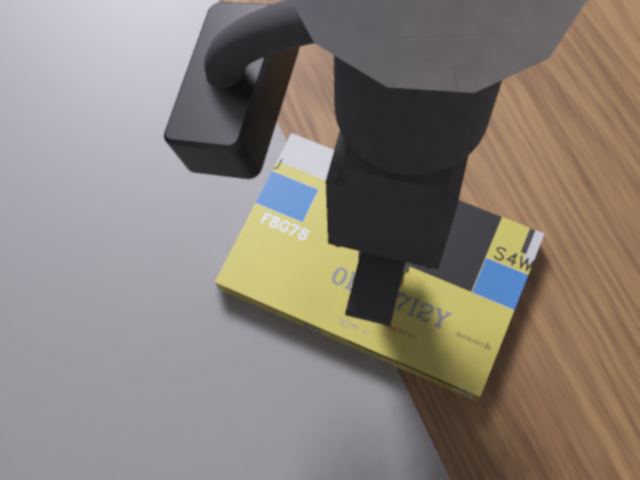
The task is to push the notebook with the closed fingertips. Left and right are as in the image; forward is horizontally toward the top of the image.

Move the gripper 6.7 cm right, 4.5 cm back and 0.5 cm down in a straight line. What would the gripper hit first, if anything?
Nothing
